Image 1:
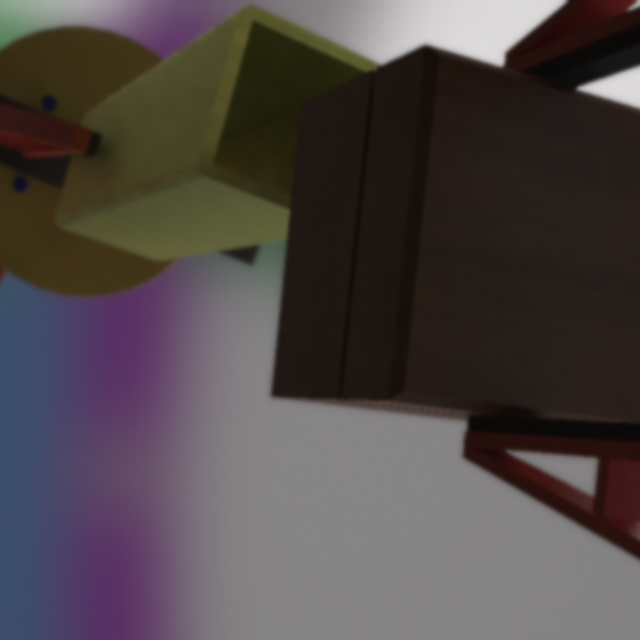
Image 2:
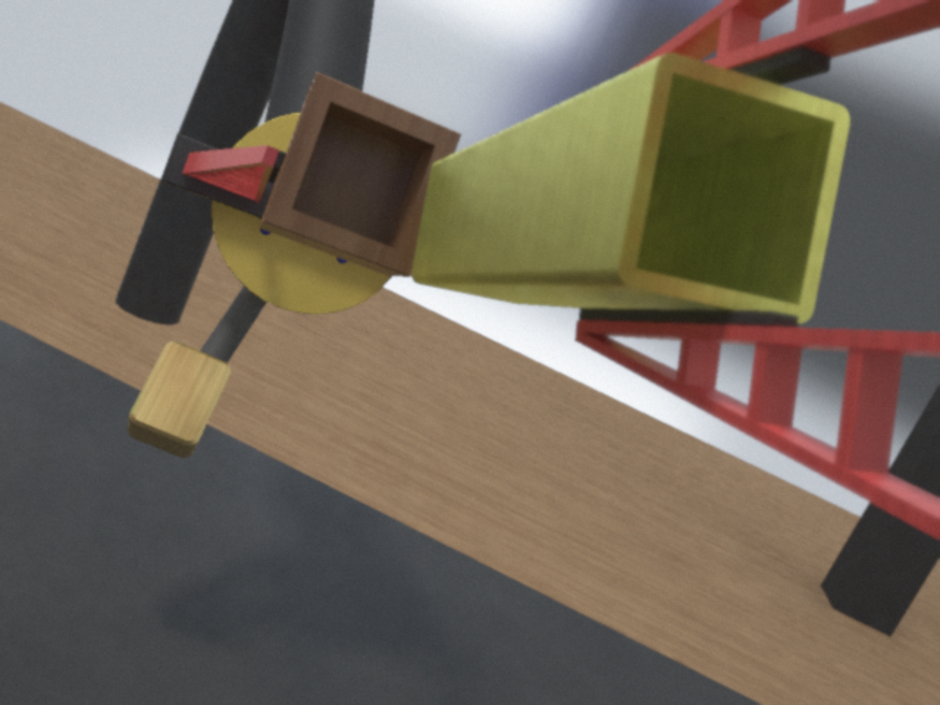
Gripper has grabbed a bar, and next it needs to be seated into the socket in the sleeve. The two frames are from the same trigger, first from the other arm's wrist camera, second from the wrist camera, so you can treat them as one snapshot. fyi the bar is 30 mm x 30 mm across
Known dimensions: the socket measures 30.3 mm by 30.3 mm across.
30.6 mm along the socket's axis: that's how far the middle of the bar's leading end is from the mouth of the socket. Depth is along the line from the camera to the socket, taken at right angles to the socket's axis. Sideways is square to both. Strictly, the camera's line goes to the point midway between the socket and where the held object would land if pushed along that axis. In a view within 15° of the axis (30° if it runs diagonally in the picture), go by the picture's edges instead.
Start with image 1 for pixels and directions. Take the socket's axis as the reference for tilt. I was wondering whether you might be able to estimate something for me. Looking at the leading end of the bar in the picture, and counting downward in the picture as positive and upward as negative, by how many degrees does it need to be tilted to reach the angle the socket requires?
-2°

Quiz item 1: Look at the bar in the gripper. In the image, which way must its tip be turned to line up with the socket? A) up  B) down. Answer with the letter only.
A

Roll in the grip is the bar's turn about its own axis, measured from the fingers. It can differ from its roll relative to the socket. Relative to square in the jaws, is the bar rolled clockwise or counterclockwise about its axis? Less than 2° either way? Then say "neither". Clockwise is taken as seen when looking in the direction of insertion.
Clockwise

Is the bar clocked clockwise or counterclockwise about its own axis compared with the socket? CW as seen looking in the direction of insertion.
Counterclockwise

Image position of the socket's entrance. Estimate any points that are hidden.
[409, 274]

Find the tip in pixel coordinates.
[298, 120]

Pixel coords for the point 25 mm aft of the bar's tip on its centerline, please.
[245, 141]

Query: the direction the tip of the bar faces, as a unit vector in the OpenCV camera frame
[0.44, 0.10, -0.90]

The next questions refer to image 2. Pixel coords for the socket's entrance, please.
[364, 176]

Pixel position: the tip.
[479, 234]

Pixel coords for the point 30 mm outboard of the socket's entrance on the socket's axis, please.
[382, 163]

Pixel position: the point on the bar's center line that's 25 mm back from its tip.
[515, 228]

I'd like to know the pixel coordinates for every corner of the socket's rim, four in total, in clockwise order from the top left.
[330, 101], [435, 145], [398, 249], [291, 208]

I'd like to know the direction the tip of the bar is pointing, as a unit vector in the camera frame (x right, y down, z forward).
[-0.30, -0.07, 0.95]

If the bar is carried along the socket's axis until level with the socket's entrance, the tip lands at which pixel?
[450, 238]

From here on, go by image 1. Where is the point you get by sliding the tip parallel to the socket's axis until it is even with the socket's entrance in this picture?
[388, 79]

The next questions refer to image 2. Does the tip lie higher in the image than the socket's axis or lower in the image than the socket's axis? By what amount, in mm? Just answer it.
16.4 mm lower

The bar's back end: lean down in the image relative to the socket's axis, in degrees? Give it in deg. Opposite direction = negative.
-1
